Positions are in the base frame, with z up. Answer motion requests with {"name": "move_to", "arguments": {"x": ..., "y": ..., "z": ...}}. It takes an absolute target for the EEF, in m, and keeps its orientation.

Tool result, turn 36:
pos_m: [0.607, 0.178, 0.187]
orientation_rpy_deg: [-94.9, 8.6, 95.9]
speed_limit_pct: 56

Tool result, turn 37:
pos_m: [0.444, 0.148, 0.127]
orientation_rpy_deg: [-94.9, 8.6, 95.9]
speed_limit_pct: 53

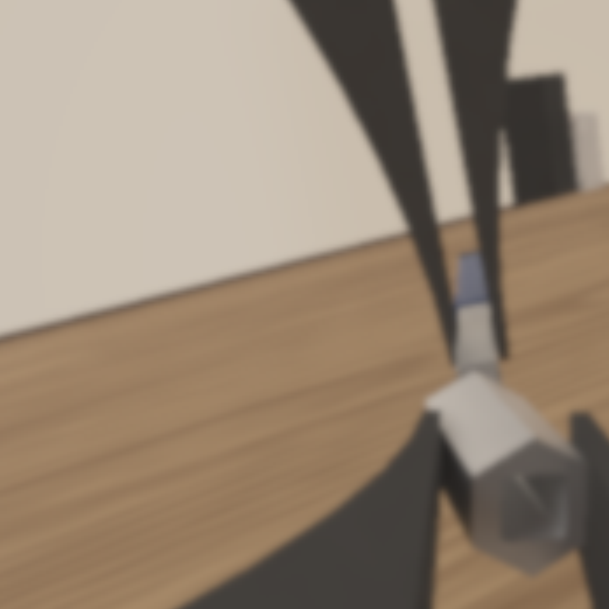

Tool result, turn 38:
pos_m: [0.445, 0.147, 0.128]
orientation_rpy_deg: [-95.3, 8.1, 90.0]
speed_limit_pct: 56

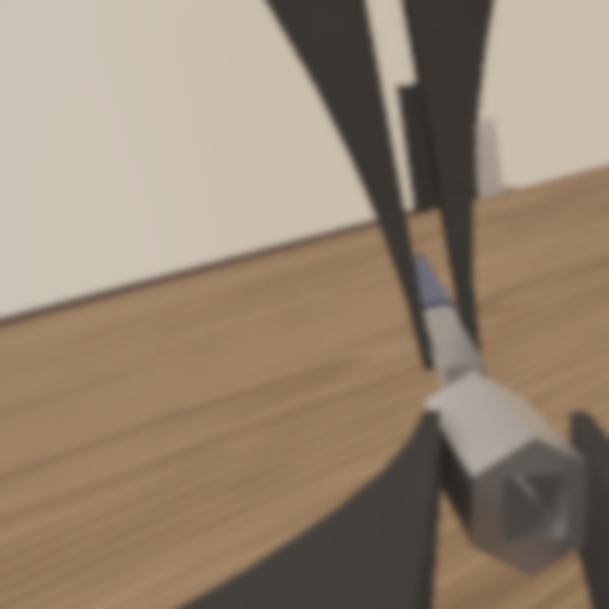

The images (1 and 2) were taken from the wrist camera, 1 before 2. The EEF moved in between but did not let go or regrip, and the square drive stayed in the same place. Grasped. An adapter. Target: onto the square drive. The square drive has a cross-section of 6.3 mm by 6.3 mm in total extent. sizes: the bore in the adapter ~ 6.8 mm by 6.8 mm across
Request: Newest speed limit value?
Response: 56%
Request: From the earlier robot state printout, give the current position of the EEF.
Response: [0.445, 0.147, 0.128]
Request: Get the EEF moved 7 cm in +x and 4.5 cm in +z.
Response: {"name": "move_to", "arguments": {"x": 0.515, "y": 0.147, "z": 0.173}}
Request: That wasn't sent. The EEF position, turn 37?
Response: [0.444, 0.148, 0.127]
